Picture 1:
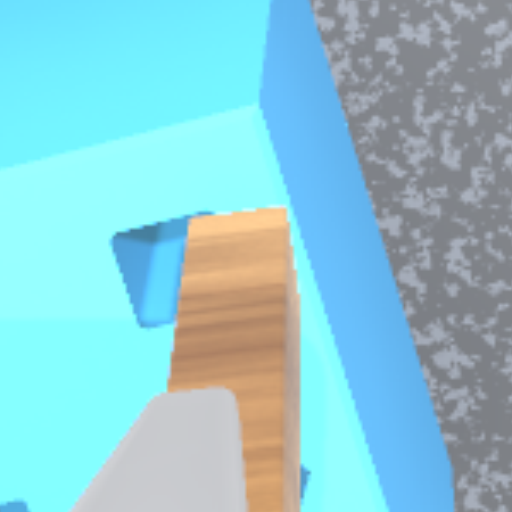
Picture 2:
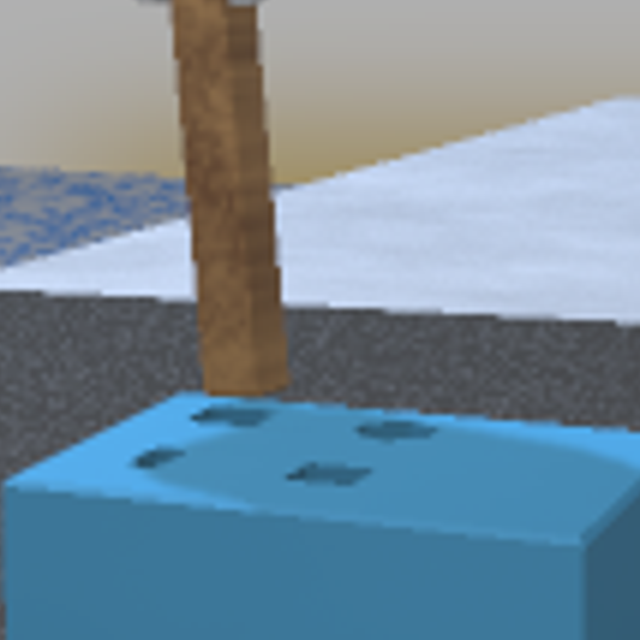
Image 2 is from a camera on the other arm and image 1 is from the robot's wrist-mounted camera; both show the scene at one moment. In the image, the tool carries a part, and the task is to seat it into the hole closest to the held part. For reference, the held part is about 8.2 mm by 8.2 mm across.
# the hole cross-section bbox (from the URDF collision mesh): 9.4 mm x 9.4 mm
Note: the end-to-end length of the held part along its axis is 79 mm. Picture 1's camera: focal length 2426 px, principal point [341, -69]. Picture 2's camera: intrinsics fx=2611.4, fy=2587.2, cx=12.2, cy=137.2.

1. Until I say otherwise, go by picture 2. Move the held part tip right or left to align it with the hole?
left
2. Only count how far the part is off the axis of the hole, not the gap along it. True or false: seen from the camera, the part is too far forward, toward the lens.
False
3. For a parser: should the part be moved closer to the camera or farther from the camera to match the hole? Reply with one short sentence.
It should be moved closer to the camera.
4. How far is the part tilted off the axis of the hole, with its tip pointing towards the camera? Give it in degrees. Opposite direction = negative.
+6
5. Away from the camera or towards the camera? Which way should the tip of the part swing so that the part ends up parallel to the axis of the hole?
away
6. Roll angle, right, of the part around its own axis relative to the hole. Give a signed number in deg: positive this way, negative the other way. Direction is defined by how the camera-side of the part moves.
-8
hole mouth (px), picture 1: [176, 270]
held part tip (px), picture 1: [244, 256]
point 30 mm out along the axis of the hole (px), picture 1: [144, 456]
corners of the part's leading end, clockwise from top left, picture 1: [188, 216], [286, 203], [300, 296], [202, 309]
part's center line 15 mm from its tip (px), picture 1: [240, 321]
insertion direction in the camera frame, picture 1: [0.01, -0.32, 0.95]
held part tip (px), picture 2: [247, 392]
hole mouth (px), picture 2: [232, 416]
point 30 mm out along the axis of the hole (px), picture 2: [229, 183]
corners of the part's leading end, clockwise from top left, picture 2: [203, 397], [236, 388], [291, 387], [258, 397]
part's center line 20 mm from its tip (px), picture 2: [234, 239]
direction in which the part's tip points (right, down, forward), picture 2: [0.09, 1.00, 0.01]
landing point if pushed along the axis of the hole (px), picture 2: [247, 405]
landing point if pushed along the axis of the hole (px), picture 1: [245, 247]
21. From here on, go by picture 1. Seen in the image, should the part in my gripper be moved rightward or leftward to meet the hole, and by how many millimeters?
Leftward, 5.5 mm
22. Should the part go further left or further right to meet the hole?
left
